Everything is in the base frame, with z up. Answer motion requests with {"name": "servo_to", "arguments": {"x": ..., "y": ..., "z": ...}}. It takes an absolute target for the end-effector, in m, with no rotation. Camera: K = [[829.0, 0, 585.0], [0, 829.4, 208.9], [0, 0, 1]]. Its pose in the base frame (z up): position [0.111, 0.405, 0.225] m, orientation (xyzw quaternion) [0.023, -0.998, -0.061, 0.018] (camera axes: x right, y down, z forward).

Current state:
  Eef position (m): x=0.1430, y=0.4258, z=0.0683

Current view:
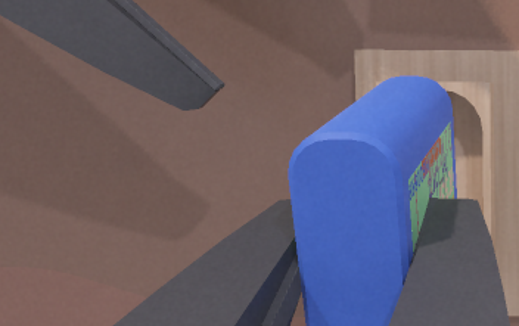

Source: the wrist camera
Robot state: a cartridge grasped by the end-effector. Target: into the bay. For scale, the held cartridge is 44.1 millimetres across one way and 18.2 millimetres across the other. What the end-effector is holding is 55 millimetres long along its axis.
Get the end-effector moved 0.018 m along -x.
{"name": "servo_to", "arguments": {"x": 0.1250, "y": 0.4258, "z": 0.0683}}
